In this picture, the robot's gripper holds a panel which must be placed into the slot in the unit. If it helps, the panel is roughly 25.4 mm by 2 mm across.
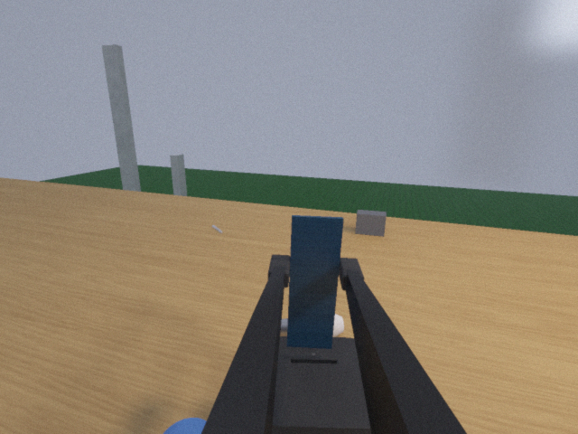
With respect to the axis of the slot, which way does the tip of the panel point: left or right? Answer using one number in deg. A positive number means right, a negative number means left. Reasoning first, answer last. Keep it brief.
Tip at (309, 346)
50 mm back along its center line: (314, 268)
If it were straight, that would be at (312, 267)
The difference has a component of 2.2 px right
At about 1.93 px/mm, that's 2.2 / 1.93 = 1.1 mm
Its top leans asin(1.1 / 50) = 1° that way, so its tip points left
=> -1
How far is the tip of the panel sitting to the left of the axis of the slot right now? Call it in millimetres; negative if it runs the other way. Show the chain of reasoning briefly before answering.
Tip at (309, 346), slot at (314, 360)
Gap along the axis ≈ 7.3 mm
Pushed straight in, it lands at (308, 357)
Its miss has a component of 5.5 px left
Scale that way ≈ 1.76 px/mm
Offset = 5.5 / 1.76 = 3.1 mm
=> +3.1
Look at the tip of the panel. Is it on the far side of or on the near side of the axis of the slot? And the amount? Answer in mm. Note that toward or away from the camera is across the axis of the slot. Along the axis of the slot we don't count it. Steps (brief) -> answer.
Tip at (309, 346), slot at (314, 360)
Gap along the axis ≈ 7.3 mm
Pushed straight in, it lands at (308, 357)
Its miss has a component of 3.0 px to the far side
Scale that way ≈ 1.26 px/mm
Offset = 3.0 / 1.26 = 2.4 mm
=> 2.4 mm to the far side
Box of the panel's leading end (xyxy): [286, 344, 331, 349]
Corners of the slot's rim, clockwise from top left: (291, 358), (336, 359), (337, 363), (290, 362)
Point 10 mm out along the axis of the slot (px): (314, 346)
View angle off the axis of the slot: 48°
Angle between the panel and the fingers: 90°
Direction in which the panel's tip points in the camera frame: [-0.03, 0.95, 0.32]
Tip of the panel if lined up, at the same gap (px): (314, 350)
